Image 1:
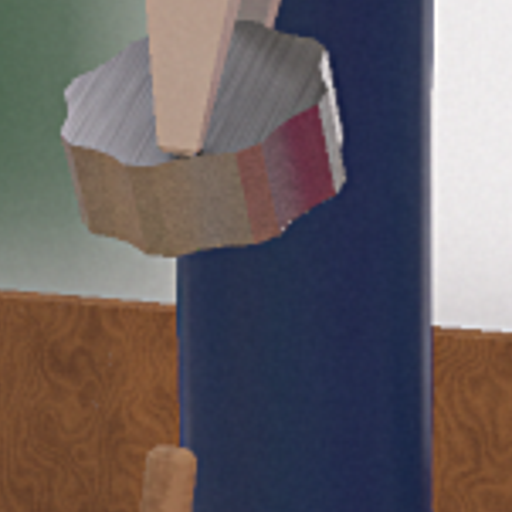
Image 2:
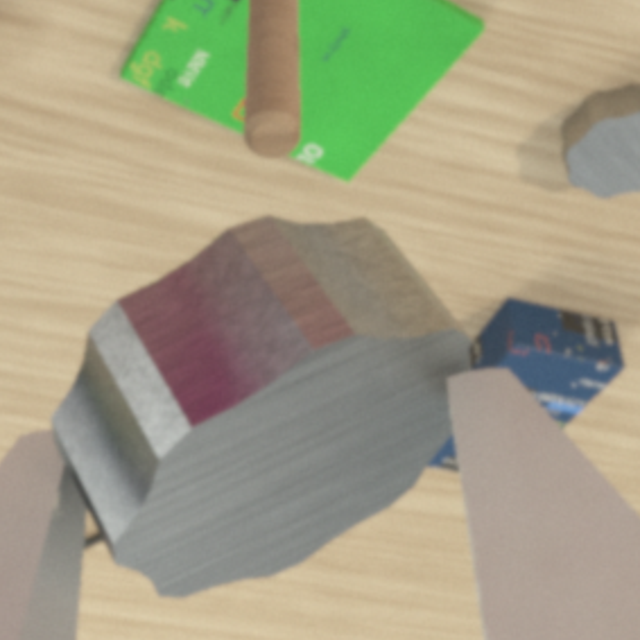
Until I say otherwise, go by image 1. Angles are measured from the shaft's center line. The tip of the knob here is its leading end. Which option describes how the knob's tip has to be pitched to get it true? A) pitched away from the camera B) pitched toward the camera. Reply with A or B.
B
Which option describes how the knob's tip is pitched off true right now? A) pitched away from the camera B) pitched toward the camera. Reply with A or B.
A
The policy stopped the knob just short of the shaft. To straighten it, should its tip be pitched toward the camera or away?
Its tip should be pitched toward the camera.
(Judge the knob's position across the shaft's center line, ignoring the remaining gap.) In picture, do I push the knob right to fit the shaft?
No
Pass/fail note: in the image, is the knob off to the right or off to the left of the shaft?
Off to the right
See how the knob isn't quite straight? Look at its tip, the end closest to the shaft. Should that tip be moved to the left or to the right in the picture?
Left
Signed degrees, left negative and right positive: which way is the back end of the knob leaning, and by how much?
-16°
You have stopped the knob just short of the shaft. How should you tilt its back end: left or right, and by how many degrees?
Right, 16°
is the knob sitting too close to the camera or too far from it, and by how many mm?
too far from the camera, 3.0 mm
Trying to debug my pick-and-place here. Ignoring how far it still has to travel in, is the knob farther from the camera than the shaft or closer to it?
Farther
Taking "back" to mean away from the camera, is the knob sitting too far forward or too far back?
too far back
